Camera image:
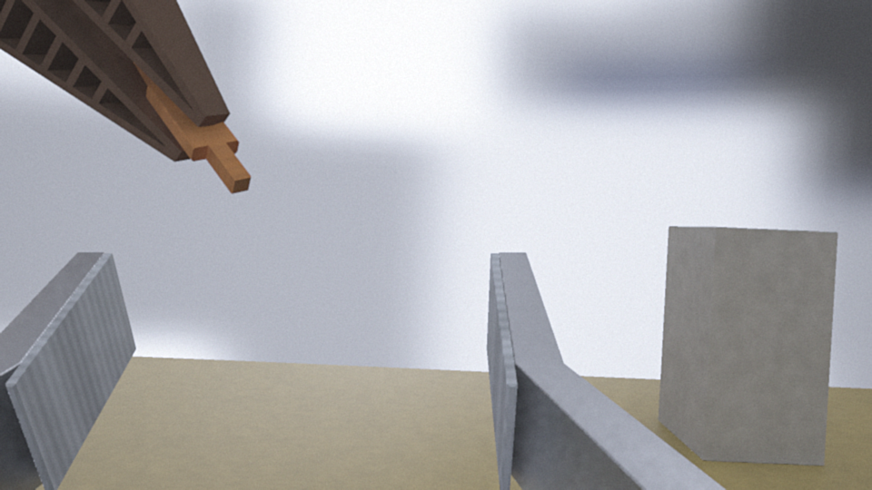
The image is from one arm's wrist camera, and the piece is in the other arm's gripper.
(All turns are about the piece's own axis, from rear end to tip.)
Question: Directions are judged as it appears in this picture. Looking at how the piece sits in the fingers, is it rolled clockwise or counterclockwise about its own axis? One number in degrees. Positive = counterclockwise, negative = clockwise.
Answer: 19
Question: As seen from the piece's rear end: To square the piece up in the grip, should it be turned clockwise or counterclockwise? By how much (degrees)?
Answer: 19 degrees counterclockwise
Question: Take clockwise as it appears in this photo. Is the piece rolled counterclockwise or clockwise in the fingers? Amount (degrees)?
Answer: 19 degrees counterclockwise
